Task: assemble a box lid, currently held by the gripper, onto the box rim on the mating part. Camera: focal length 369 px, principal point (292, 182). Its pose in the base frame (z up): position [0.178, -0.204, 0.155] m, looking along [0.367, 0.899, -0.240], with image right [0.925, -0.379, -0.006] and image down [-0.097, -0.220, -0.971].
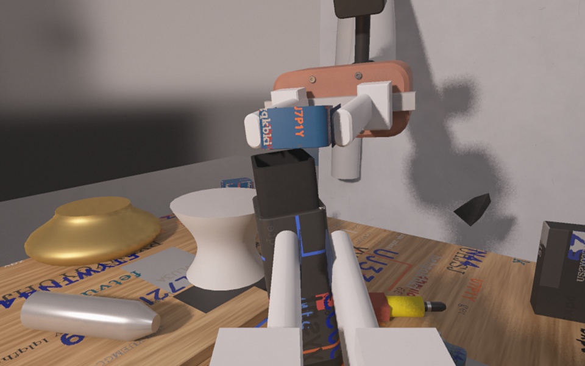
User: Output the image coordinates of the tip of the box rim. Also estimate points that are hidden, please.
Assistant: (280, 157)
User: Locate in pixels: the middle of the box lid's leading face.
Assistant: (300, 143)
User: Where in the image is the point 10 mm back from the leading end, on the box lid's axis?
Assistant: (299, 124)
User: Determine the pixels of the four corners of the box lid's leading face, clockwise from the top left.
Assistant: (258, 149), (277, 141), (334, 139), (329, 147)
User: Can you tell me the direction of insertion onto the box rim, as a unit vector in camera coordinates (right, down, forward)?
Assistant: [0.12, 0.96, 0.26]
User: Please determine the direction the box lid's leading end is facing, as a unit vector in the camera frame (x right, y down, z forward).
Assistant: [0.05, 0.98, 0.19]
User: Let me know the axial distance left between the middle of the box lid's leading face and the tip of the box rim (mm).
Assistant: 5.7
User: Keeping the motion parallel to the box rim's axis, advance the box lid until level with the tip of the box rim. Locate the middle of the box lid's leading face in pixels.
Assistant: (301, 154)
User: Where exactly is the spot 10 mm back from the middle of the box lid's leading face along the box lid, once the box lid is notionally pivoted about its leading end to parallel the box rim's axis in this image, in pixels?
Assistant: (298, 125)
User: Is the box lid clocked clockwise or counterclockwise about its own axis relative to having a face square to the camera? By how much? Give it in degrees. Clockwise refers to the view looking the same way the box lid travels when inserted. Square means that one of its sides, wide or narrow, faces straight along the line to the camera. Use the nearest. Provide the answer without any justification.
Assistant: 9° clockwise
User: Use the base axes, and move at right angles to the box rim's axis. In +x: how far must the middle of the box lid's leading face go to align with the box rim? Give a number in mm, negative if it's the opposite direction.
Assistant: -10.9
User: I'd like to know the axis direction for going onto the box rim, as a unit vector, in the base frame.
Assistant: [0.12, -0.03, -0.99]
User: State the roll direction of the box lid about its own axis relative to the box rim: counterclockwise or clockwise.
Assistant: Clockwise
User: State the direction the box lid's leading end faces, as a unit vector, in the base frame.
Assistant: [0.03, -0.06, -1.00]
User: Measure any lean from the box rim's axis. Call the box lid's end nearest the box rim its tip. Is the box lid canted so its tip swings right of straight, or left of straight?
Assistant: Left
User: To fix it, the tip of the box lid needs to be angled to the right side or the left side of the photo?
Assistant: It needs to be angled to the right side.
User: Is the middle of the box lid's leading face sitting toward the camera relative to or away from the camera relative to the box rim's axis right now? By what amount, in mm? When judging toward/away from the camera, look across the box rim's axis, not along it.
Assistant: Unclear from this view: probably between 8.0 mm toward and 4.0 mm away. I'd look again from closer, or from another side.
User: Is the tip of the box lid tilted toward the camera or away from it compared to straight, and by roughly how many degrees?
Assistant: Toward the camera, 4°
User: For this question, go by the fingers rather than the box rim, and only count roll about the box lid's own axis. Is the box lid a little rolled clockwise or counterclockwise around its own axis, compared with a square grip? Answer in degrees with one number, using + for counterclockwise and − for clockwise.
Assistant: 11
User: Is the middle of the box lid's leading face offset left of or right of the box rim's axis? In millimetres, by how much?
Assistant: 11.5 mm right
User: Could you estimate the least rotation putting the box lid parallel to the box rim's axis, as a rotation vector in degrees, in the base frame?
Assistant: [2, -5, 0]
